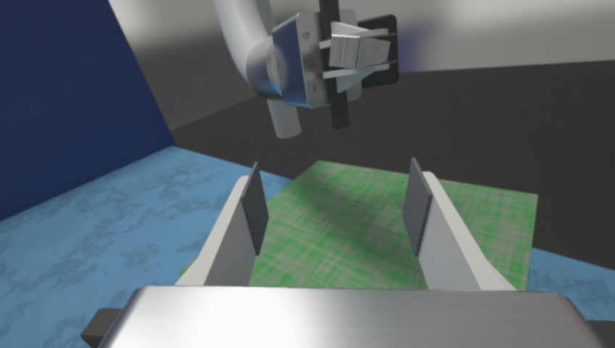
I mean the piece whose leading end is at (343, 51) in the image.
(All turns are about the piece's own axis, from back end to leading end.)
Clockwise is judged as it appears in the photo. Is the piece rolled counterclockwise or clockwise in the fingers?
clockwise
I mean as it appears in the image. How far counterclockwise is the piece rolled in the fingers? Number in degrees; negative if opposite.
-13.2
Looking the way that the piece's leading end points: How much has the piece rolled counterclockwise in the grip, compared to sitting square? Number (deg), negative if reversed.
13.2
